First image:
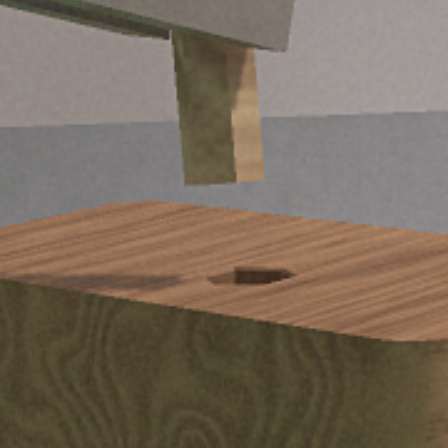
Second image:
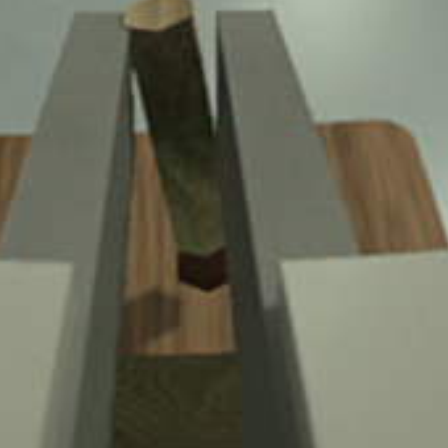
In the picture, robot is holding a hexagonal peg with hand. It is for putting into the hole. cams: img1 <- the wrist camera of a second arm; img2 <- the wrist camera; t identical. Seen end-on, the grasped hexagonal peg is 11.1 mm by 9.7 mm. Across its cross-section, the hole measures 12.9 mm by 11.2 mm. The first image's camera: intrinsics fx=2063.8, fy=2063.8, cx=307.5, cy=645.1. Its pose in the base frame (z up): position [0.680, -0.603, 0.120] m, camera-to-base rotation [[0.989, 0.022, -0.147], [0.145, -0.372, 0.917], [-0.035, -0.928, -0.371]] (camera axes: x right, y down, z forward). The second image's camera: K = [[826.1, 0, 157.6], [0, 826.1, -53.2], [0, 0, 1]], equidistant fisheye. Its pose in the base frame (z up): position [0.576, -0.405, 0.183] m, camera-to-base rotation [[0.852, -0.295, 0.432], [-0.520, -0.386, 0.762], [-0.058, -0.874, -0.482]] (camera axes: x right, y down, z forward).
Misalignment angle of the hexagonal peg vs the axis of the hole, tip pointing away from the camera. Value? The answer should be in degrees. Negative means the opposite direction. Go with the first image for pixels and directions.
-8
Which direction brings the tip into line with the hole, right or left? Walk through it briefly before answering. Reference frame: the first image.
Tip at (224, 183), hole at (248, 275)
Gap along the axis ≈ 13.3 mm
Pushed straight in, it lands at (229, 280)
Its miss has a component of 19.7 px left
Scale that way ≈ 7.21 px/mm
Offset = 19.7 / 7.21 = 2.7 mm
So: right
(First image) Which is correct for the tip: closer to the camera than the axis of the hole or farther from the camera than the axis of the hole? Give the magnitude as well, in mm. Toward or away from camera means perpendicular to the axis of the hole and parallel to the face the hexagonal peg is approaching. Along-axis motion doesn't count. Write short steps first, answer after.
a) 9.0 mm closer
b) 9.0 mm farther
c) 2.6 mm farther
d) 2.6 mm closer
The first image: tip at (224, 183), hole at (248, 275)
The second image: tip at (204, 233), hole at (206, 264)
Let g be the gap along the axis, d the offset away from the first image's camera, and s the offset to the right in the first image
s ≈ -2.7 mm
In the first image it looks 12.5 mm out along the axis: 0.98 g + 0.2 d = 12.5
In the second image it looks -0.2 mm across the axis (right is positive): -0.68 d + 0.73 s = -0.2
Solving: g = 13.3 mm, d = -2.6 mm
So: d
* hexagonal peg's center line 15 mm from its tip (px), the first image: (215, 68)
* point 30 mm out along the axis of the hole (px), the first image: (238, 53)
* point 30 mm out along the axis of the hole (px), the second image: (202, 148)
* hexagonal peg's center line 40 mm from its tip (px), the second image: (163, 36)
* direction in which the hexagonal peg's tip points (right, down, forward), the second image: [0.18, 0.90, 0.40]
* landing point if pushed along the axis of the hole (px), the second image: (205, 280)
